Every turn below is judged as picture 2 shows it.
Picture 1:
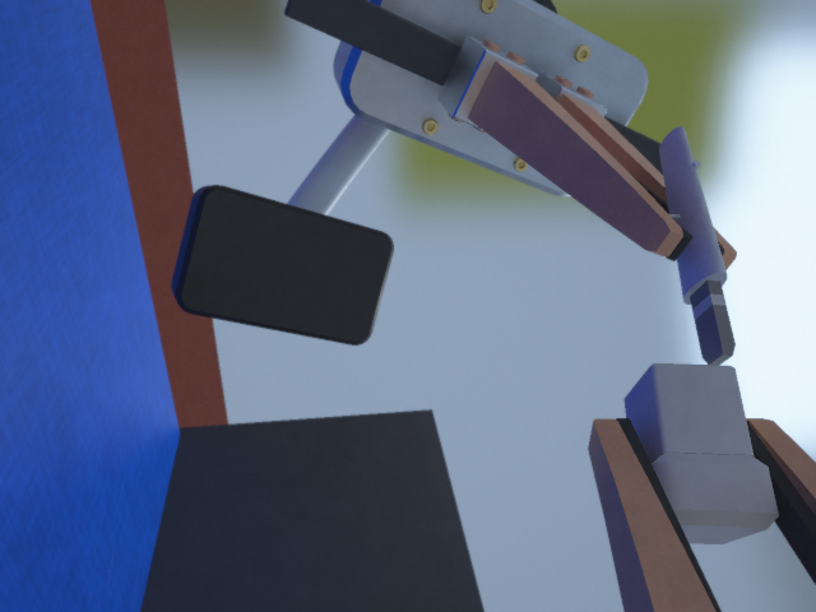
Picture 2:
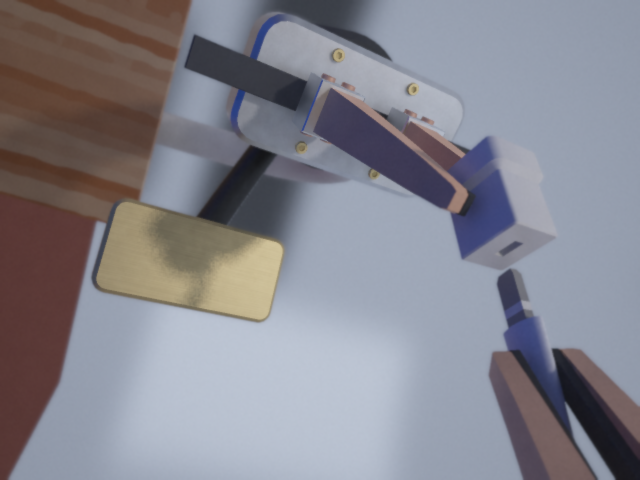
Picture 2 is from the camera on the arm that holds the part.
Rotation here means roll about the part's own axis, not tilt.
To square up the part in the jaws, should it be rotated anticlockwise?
yes
